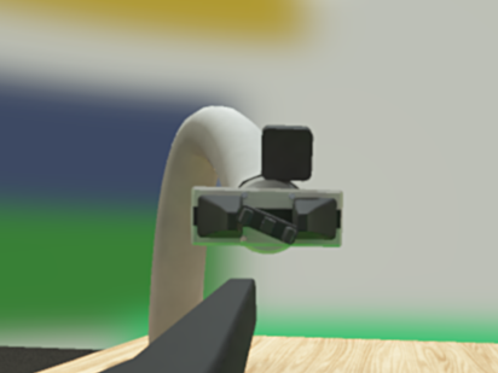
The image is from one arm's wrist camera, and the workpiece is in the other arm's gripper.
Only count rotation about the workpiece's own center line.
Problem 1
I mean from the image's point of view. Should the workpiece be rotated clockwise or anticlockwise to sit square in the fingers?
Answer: Anticlockwise

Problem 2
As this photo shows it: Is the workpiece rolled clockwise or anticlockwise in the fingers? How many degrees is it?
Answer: Clockwise, 23°

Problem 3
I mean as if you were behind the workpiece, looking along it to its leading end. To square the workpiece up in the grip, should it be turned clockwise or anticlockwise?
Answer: Clockwise

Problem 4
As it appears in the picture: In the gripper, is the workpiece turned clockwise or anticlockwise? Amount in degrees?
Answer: Clockwise, 23°
